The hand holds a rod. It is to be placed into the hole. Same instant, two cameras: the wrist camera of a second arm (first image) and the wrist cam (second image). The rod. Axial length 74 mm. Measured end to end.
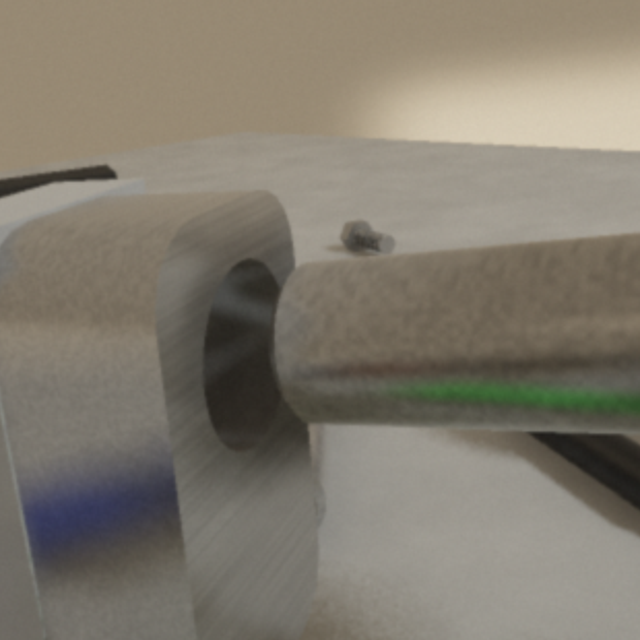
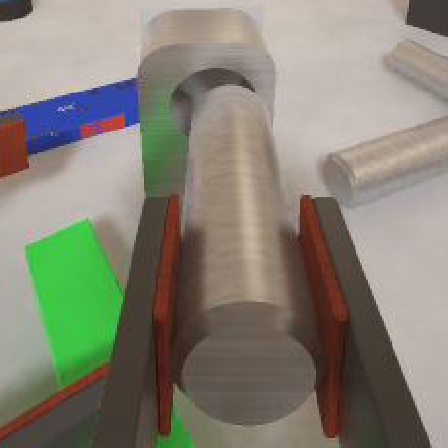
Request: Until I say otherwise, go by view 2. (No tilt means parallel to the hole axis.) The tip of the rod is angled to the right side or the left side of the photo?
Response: It is angled to the right side.
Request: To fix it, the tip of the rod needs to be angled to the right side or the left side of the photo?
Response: It needs to be angled to the left side.
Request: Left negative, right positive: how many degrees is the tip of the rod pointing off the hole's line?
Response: 3.4°
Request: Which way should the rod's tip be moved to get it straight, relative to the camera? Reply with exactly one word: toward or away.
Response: toward
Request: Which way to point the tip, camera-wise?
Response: Toward the camera.
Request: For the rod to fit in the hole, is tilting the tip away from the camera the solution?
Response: No
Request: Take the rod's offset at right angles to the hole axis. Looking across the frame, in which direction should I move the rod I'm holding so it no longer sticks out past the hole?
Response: To the left.
